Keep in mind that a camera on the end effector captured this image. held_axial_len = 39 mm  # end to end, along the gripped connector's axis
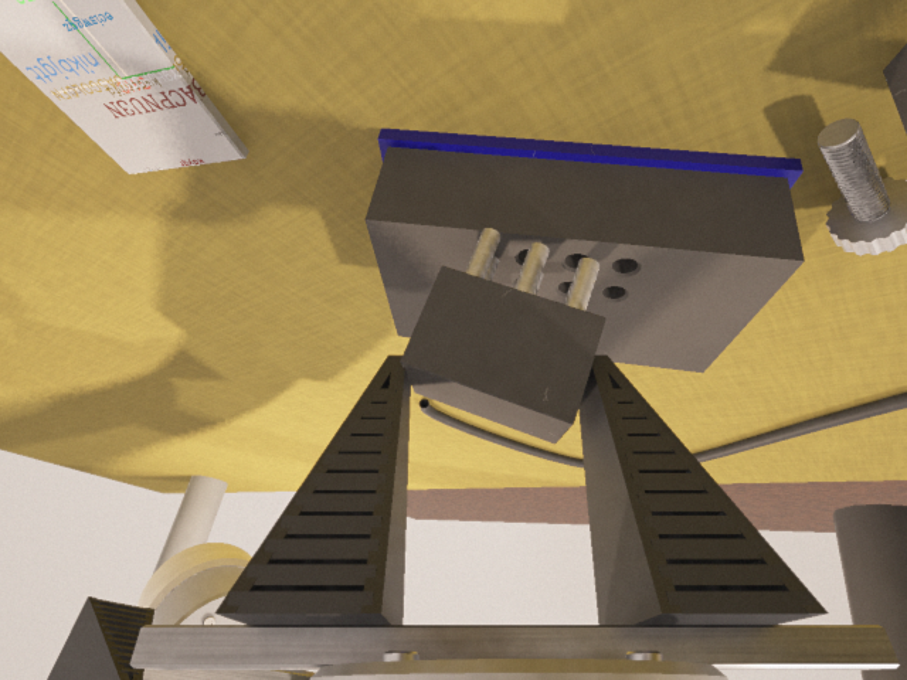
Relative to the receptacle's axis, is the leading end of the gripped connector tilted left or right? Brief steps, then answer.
Leading end at (537, 261)
30 mm back along its center line: (496, 370)
If it were straight, that would be at (526, 370)
The difference has a component of 30.1 px left
At about 4.48 px/mm, that's 30.1 / 4.48 = 6.7 mm
Its back end leans asin(6.7 / 30) = 13° that way, so its leading end points right
So: Right
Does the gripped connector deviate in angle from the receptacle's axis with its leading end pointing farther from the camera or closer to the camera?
Closer
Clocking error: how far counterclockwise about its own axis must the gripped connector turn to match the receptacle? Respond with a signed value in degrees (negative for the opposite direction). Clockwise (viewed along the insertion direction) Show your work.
Across its leading end, its midline runs from (485, 245) to (591, 277)
Matched to the receptacle, that would run from (485, 246) to (591, 276)
So it's rolled about 2° clockwise
So: 2
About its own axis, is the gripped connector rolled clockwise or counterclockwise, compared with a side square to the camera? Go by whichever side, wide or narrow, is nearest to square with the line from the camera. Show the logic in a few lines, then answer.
Across its leading end, its midline runs from (485, 245) to (591, 277)
Square to the camera, that would run from (485, 243) to (590, 279)
So it's rolled about 4° counterclockwise
So: Counterclockwise
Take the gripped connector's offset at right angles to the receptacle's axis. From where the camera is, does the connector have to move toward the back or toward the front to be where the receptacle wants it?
back
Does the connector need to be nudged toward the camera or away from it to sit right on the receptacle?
Away from it
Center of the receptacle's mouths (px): (573, 277)
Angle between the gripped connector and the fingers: 26°
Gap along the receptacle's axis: 4.1 mm
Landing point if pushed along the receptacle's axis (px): (538, 248)
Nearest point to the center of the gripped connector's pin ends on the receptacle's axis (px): (572, 289)
